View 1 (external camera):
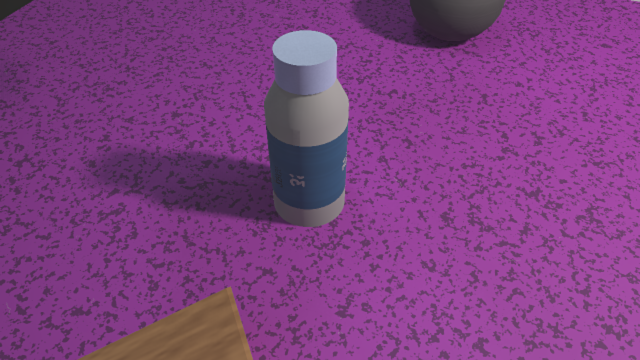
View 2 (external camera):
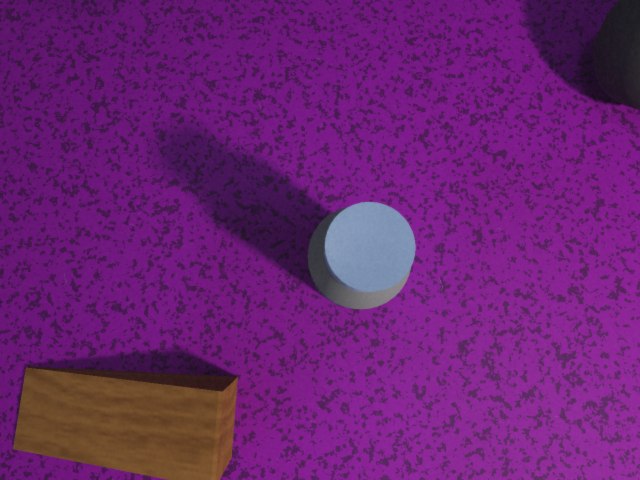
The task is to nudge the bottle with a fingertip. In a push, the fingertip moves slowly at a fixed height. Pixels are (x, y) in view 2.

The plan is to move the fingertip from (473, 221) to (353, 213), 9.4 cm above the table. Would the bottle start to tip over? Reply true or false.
true
